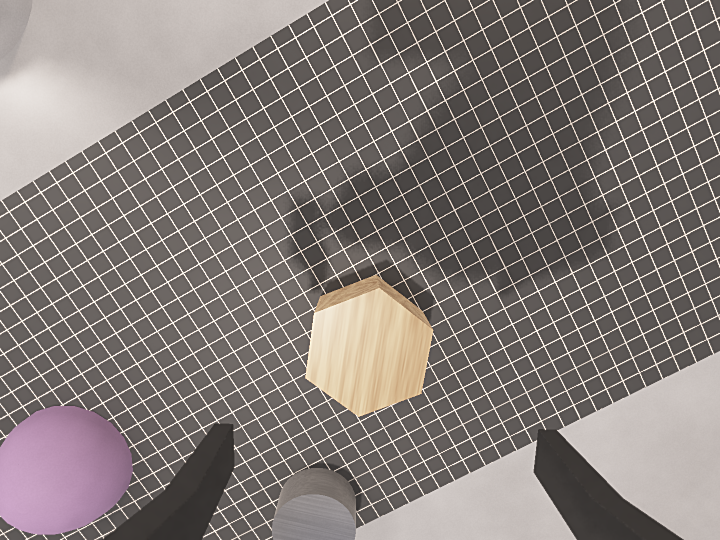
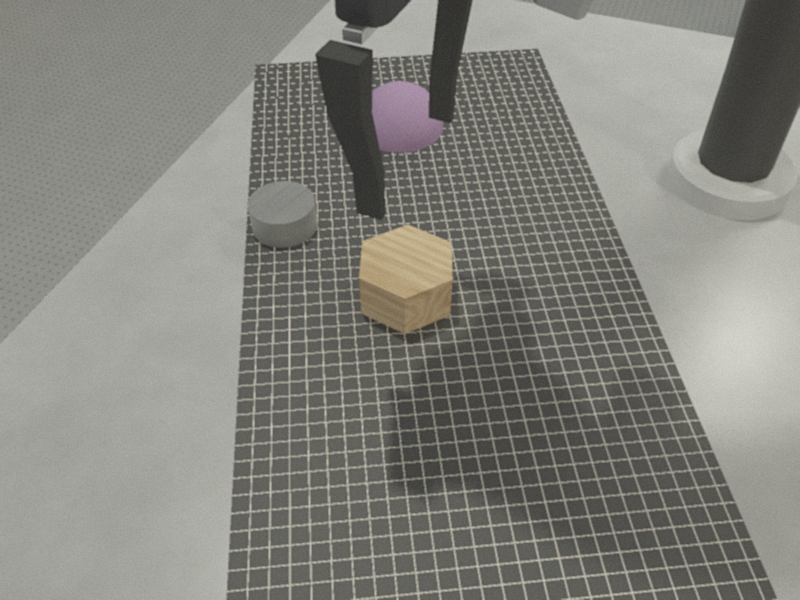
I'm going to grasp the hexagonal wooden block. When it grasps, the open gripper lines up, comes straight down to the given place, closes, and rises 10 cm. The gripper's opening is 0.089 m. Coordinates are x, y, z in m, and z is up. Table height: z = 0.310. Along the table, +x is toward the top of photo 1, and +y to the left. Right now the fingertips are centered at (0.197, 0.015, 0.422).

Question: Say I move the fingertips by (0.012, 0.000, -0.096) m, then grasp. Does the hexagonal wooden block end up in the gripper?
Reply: Yes

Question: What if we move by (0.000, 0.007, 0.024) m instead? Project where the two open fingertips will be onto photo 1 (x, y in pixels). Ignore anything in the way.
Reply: (171, 508) and (548, 514)

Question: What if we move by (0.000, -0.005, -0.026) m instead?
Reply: (269, 401) and (517, 406)
